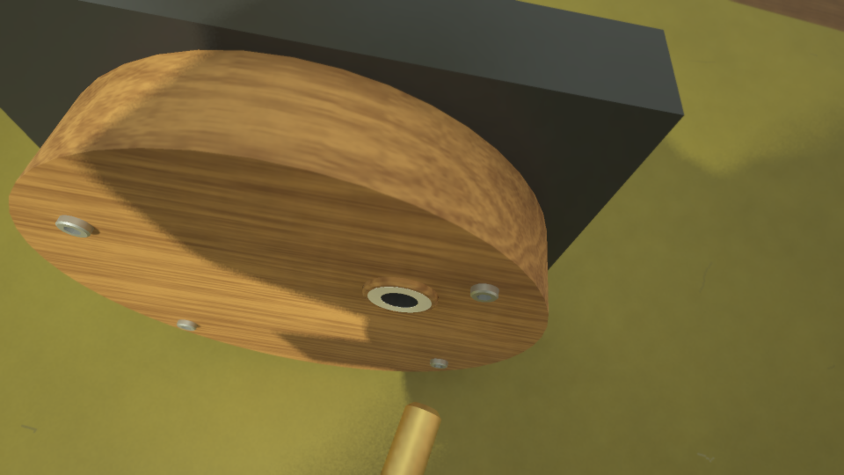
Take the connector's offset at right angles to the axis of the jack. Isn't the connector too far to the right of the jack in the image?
Yes
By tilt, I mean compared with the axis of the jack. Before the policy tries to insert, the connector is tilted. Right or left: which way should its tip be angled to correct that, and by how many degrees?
Left, 13 degrees
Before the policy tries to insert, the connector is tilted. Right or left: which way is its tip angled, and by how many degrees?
Right, 13 degrees
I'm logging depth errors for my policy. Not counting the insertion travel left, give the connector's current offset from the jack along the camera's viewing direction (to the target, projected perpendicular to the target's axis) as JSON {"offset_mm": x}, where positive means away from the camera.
{"offset_mm": 1}
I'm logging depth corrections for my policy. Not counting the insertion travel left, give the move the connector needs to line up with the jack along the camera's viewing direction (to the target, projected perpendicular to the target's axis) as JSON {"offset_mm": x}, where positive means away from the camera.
{"offset_mm": -1}
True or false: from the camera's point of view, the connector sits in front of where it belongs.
False
